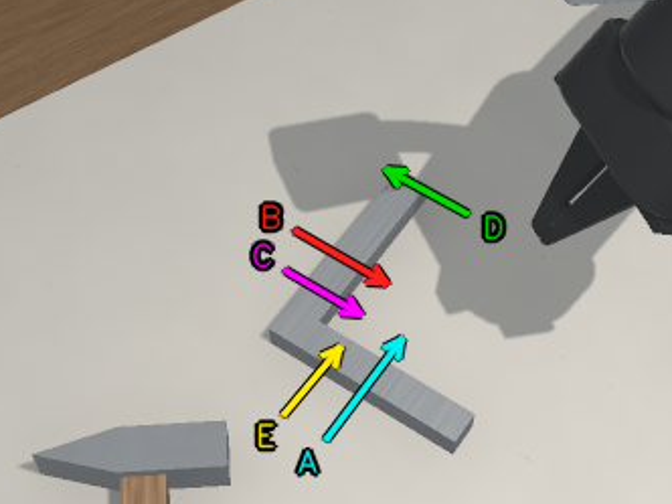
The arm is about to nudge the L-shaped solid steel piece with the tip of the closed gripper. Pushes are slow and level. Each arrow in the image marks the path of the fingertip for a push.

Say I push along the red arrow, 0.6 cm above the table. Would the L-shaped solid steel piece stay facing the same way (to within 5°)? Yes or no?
No

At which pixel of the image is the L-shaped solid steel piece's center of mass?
(365, 313)

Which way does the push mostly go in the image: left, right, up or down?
right
